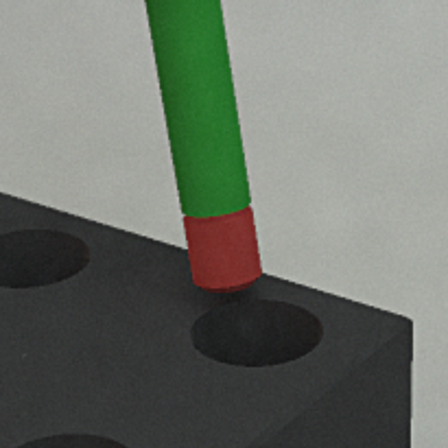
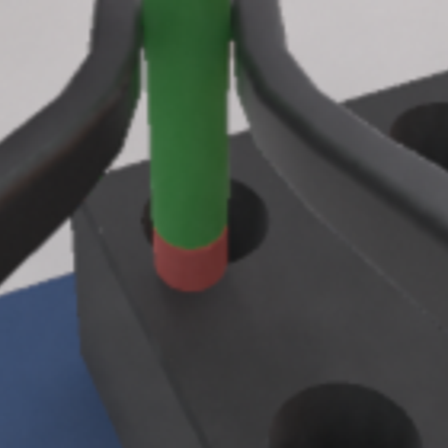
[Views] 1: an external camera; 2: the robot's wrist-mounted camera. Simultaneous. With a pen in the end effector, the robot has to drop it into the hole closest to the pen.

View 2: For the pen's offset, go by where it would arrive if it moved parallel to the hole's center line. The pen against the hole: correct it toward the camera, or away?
away

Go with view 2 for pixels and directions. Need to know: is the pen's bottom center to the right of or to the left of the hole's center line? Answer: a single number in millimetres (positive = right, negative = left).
-1.8

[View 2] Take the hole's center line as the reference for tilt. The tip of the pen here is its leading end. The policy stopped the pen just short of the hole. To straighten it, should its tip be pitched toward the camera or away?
Its tip should be pitched toward the camera.

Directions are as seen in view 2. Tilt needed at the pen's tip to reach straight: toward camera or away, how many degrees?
Toward, 12°

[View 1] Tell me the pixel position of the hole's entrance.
(256, 332)

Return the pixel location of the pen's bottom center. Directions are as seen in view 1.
(229, 283)

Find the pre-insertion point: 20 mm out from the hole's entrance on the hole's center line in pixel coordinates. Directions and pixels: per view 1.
(249, 176)

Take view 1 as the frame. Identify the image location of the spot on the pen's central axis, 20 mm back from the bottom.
(202, 120)

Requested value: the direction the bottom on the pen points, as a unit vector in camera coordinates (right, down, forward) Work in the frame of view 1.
[0.12, 0.86, 0.50]

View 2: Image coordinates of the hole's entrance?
(205, 218)

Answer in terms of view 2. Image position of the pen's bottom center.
(191, 263)

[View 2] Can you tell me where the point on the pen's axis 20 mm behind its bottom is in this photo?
(189, 162)

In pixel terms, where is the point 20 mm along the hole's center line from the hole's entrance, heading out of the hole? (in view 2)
(204, 94)

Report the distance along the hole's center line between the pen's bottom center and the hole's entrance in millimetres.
1.9 mm

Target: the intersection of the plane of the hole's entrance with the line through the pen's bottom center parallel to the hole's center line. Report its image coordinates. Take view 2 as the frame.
(191, 274)

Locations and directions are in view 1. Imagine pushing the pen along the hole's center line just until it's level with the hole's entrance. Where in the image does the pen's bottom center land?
(229, 297)
